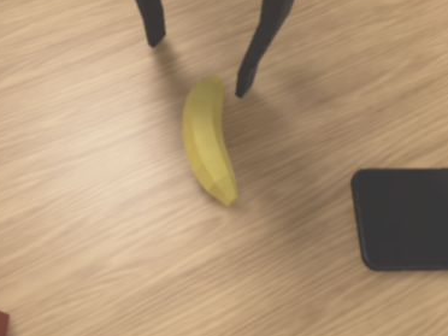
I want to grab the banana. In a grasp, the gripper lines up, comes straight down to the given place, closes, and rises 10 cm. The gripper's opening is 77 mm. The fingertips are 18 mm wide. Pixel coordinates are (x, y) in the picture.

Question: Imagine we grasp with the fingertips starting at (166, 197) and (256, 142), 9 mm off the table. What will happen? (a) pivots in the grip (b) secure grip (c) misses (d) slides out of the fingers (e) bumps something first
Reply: b
